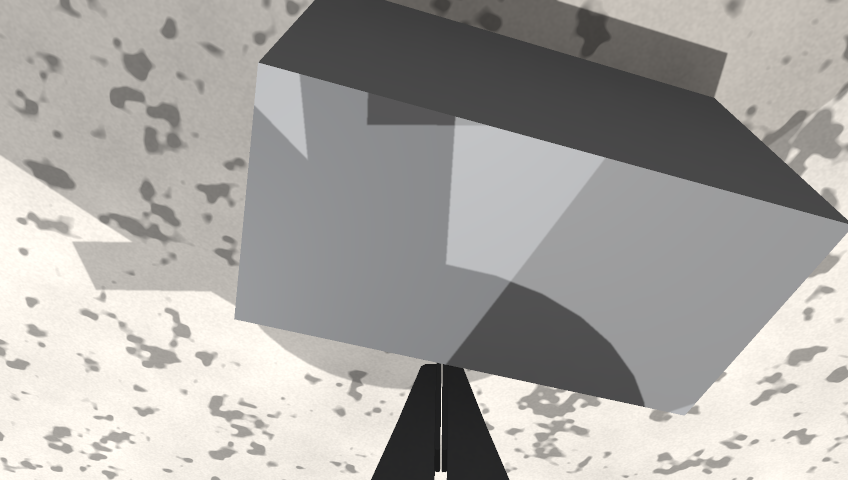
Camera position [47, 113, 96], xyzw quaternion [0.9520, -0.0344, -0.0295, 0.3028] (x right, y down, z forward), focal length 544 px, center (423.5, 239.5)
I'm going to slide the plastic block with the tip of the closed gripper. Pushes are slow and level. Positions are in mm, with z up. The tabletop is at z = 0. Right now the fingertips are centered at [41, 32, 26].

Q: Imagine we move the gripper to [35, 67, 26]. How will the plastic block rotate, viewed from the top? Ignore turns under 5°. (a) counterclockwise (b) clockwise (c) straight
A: b
